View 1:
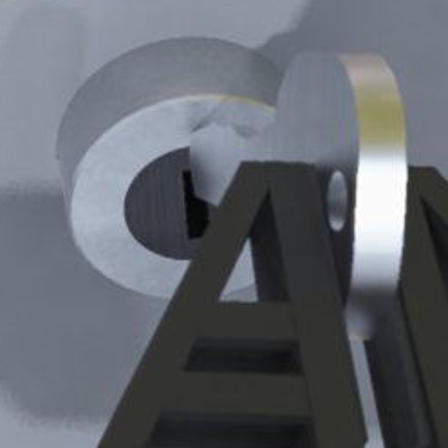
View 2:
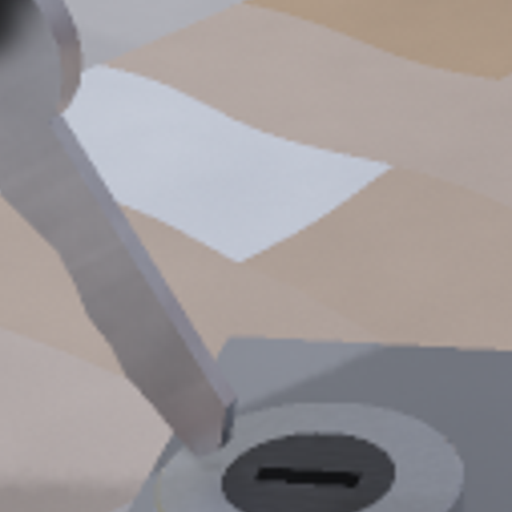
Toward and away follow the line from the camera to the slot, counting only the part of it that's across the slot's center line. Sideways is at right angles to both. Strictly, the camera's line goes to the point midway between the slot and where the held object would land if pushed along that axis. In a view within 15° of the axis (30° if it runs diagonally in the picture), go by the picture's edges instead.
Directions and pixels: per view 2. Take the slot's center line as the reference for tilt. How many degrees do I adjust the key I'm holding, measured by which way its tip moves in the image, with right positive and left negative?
-25°
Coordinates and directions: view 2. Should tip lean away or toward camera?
away
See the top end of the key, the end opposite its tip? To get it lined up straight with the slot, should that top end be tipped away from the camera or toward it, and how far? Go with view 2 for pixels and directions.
Toward the camera, 18 degrees.
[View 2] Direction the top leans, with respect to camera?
Away from the camera.
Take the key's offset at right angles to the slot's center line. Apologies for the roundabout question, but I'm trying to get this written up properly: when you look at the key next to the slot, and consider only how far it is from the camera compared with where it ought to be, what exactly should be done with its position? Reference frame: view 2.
Move it closer to the camera
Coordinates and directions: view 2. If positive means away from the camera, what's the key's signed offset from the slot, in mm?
+3.1 mm
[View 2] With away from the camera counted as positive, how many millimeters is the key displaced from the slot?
3.1 mm
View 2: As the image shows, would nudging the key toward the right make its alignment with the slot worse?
No
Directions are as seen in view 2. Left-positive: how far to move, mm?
-7.5 mm
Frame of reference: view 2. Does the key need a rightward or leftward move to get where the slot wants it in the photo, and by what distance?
Rightward, 7.5 mm
